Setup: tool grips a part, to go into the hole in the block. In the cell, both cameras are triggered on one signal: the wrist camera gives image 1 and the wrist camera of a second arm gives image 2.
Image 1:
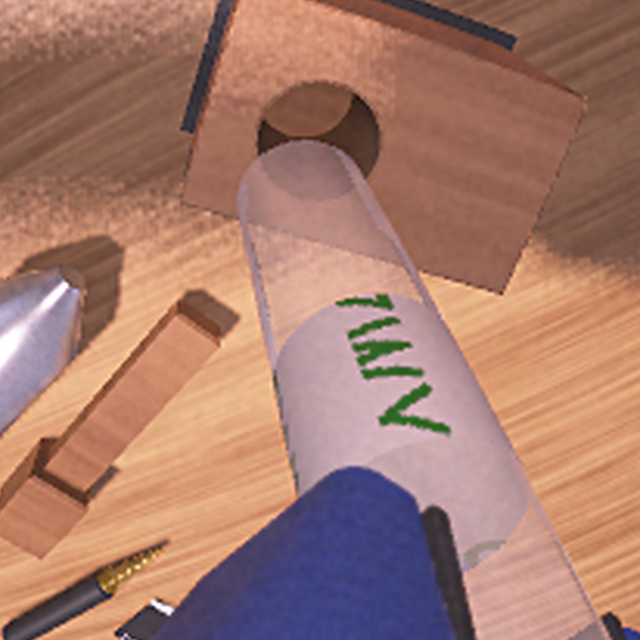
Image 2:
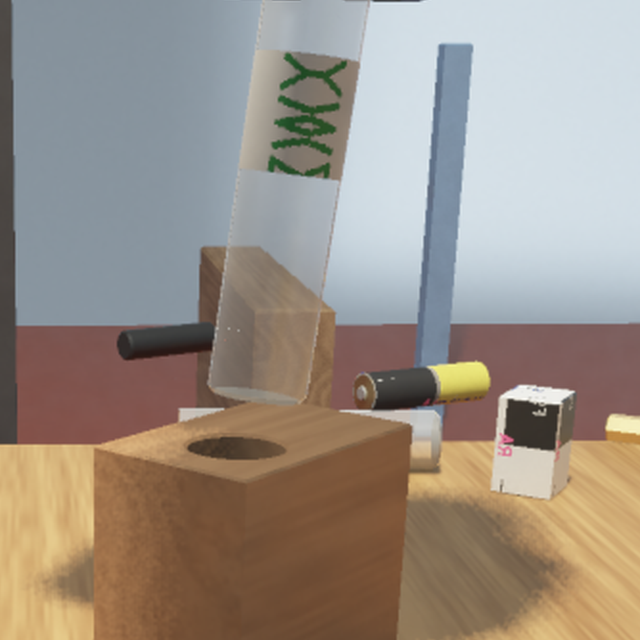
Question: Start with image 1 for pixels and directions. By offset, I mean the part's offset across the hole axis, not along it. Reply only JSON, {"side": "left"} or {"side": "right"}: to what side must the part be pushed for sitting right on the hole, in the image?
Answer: {"side": "right"}

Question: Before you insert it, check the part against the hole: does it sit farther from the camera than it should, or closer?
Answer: Farther

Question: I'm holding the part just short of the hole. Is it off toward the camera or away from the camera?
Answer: It's off away from the camera.

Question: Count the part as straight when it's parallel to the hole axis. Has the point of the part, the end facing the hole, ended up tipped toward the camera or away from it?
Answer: Toward the camera

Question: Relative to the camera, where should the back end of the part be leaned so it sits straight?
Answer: Toward the camera

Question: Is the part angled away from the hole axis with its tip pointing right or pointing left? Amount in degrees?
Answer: left, 5°

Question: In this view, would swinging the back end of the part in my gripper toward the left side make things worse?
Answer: No
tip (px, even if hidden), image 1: (300, 198)
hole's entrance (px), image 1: (319, 144)
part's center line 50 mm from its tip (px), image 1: (393, 447)
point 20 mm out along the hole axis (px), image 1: (332, 190)
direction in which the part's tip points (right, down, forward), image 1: [-0.14, -0.49, 0.86]
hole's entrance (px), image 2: (236, 445)
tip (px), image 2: (256, 395)
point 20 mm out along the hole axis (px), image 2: (240, 340)
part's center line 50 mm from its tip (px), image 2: (299, 111)
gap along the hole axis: 11 mm
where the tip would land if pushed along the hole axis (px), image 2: (253, 452)
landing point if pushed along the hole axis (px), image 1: (296, 173)

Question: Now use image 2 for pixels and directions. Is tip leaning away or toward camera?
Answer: toward
